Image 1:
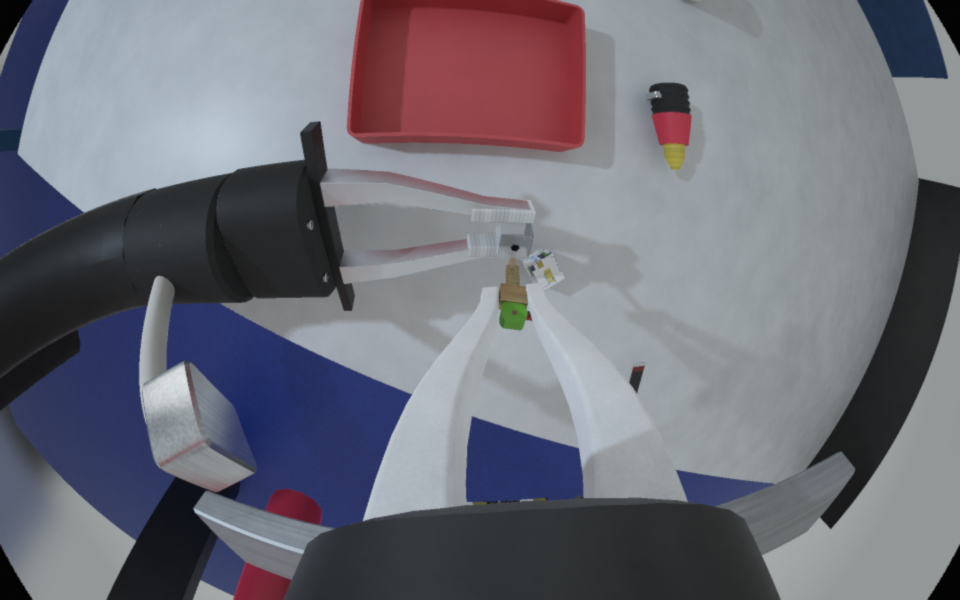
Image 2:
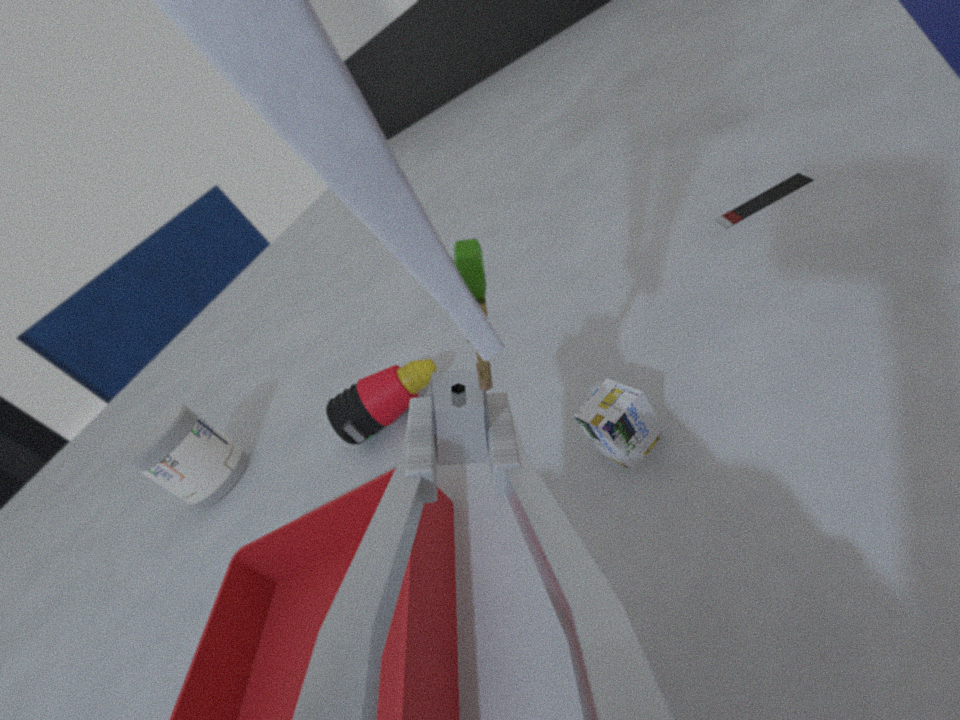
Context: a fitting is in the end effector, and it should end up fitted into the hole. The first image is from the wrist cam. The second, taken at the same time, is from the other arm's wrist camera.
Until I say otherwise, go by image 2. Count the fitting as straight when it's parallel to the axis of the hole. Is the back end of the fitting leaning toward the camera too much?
Yes
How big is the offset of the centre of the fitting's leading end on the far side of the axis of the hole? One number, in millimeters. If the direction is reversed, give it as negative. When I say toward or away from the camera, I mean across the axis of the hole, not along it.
0.3
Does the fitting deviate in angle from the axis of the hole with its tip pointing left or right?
Right
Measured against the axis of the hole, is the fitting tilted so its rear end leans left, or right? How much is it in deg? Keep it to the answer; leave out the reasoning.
Left, 5°
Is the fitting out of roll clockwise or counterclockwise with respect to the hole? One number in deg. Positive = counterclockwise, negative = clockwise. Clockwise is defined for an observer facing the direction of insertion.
-1
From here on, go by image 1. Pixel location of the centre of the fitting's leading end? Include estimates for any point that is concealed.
[512, 260]
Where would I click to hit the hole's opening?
[515, 248]
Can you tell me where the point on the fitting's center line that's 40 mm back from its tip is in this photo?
[513, 316]
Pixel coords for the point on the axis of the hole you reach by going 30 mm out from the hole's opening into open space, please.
[519, 292]
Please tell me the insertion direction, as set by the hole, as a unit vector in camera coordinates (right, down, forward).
[0.01, -0.75, 0.67]
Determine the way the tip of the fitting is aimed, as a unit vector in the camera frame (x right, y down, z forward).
[0.07, -0.68, 0.73]
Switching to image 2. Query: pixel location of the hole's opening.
[458, 388]
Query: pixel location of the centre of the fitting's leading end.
[486, 385]
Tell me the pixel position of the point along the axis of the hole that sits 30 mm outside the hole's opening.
[452, 300]
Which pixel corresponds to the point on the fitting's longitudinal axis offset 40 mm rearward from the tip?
[469, 269]
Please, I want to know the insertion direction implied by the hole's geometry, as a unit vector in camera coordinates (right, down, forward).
[0.02, 0.77, 0.64]
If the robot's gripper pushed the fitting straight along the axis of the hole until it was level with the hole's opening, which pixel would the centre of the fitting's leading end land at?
[486, 386]
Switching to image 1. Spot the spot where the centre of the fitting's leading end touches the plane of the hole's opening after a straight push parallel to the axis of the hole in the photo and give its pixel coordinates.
[512, 260]
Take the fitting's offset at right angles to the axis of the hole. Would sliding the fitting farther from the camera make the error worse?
Yes
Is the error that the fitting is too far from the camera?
Yes
